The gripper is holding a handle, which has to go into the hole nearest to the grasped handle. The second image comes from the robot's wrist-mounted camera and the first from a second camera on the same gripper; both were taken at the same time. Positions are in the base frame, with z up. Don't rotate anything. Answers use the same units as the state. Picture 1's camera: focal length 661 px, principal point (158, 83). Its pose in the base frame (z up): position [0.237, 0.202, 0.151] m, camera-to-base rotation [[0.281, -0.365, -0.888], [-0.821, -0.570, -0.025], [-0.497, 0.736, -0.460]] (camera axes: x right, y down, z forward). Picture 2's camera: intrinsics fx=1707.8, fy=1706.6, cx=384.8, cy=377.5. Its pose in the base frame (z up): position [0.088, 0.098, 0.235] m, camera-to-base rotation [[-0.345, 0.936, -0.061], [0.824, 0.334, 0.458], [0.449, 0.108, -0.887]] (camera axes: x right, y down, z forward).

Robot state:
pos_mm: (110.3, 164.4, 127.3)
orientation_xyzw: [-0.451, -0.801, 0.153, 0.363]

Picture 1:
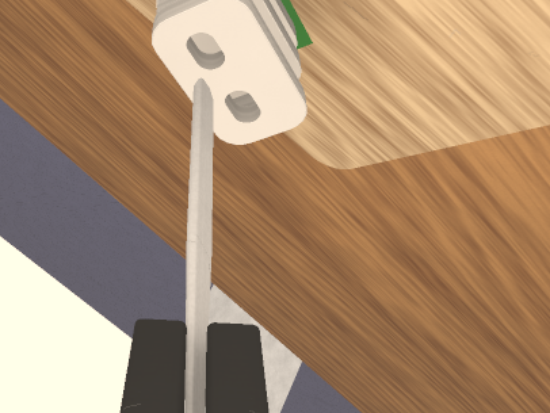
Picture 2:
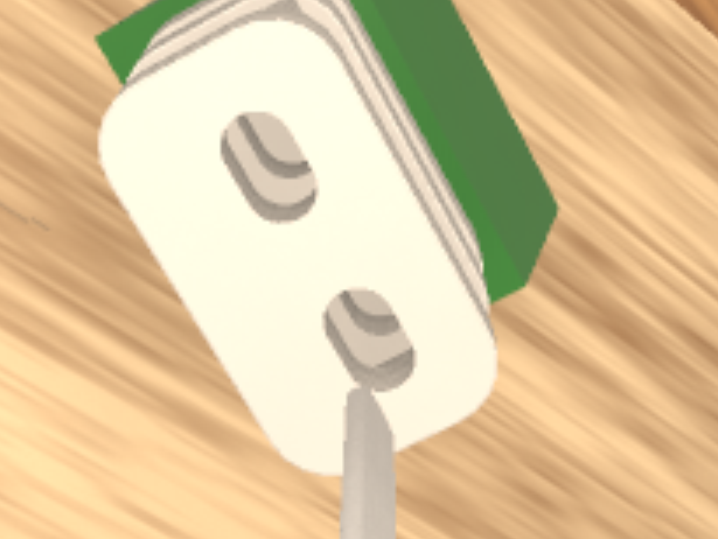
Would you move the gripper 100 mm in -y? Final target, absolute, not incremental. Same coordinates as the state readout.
(110.3, 64.4, 127.3)
